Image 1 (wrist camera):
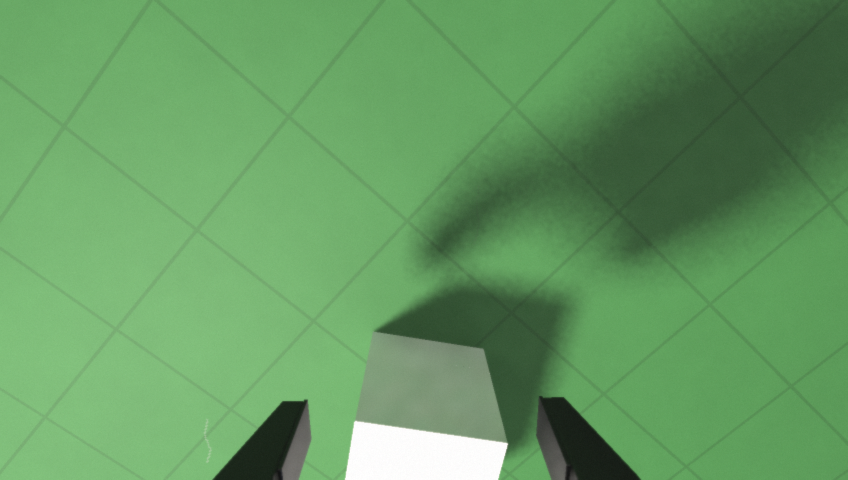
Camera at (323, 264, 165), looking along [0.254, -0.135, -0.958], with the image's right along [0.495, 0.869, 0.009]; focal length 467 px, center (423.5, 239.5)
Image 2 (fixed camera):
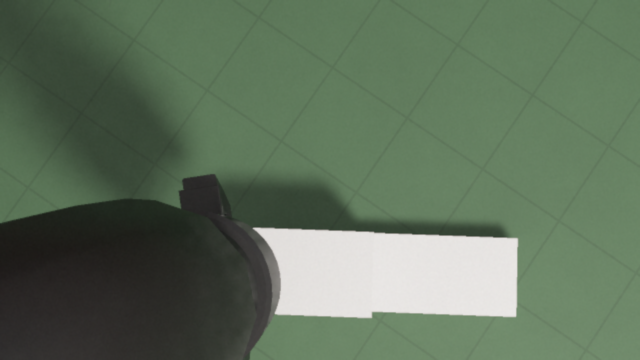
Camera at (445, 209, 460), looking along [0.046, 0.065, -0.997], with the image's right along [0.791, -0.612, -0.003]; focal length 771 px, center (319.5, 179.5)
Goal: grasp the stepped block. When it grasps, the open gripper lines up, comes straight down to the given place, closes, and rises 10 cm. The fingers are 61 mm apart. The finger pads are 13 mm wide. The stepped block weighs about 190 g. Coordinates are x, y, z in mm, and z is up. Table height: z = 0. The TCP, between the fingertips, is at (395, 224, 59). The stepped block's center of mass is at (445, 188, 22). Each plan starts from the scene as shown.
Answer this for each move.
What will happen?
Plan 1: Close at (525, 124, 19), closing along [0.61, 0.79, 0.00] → The fingers miss it, and close on air.
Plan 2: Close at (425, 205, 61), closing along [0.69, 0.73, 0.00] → The fingers miss it, and close on air.
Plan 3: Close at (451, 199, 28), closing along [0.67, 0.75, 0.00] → A finger hits the stepped block on the way in.
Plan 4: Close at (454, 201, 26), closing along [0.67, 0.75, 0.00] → A finger hits the stepped block on the way in.
